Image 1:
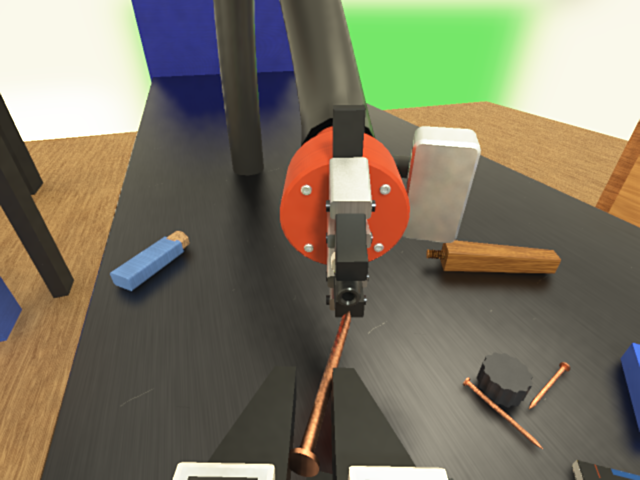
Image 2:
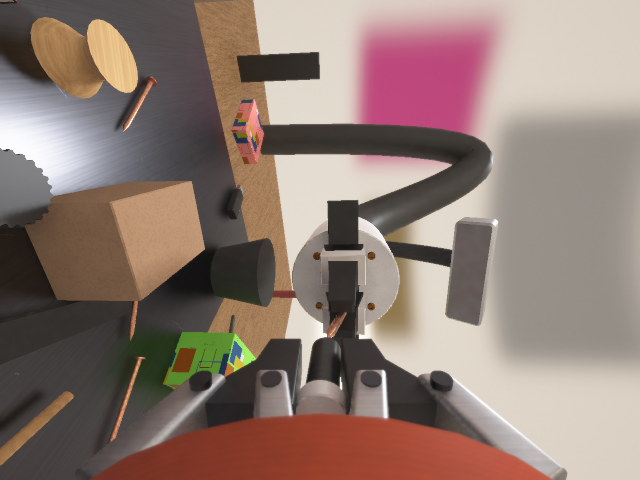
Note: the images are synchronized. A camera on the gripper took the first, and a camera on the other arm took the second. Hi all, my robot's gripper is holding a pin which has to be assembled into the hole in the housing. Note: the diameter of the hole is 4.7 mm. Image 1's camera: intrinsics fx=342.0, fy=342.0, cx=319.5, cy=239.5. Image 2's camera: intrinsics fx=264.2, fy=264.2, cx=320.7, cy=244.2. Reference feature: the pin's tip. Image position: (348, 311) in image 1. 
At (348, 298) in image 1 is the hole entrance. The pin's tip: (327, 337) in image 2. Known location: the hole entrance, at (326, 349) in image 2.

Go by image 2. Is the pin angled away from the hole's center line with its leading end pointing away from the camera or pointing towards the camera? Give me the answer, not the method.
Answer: towards

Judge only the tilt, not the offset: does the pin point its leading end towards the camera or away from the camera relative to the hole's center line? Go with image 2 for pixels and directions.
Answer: towards

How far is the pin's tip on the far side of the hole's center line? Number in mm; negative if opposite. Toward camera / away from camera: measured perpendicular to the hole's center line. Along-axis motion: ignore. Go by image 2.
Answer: 0.3

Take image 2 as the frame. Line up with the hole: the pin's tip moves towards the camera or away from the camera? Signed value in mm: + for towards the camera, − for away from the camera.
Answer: 0.3

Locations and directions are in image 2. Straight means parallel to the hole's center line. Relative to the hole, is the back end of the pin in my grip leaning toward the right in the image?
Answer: Yes

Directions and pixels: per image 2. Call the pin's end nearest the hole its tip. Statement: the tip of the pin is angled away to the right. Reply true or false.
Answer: false

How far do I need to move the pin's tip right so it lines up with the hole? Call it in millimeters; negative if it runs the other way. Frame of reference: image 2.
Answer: -0.3

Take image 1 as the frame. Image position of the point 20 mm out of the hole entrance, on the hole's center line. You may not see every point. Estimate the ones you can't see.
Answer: (352, 341)

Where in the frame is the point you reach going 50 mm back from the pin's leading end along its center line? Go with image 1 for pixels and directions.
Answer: (308, 442)

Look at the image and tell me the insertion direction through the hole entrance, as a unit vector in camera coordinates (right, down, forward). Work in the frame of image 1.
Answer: [0.01, -0.54, 0.84]

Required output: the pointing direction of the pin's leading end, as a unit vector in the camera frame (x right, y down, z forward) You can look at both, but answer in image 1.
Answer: [0.25, -0.38, 0.89]

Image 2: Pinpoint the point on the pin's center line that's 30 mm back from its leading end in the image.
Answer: (341, 315)

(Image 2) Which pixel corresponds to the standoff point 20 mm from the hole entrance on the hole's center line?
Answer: (328, 317)

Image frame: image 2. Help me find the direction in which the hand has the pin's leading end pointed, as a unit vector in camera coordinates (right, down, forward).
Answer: [-0.23, -0.01, -0.97]

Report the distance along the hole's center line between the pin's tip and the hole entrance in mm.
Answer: 6.9 mm

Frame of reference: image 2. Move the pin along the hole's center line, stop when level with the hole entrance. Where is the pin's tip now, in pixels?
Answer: (326, 350)

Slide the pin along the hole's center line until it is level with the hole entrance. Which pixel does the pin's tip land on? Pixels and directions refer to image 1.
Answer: (347, 297)

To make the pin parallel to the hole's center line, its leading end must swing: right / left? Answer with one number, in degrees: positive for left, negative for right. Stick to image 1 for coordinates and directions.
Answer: 13
